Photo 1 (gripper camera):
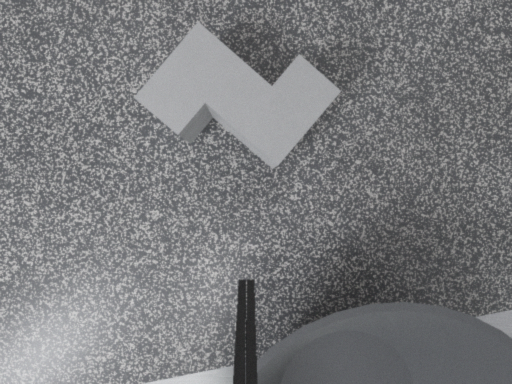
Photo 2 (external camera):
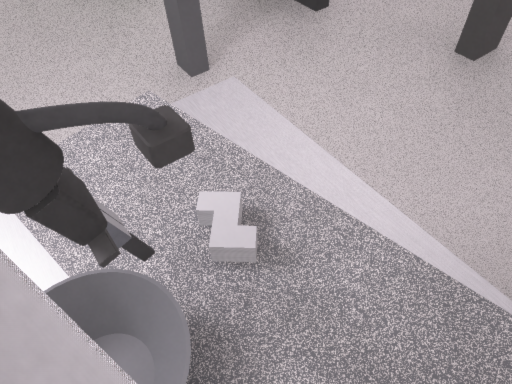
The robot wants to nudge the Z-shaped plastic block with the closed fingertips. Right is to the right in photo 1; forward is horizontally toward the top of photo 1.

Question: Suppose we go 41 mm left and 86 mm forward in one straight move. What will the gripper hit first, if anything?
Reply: Nothing
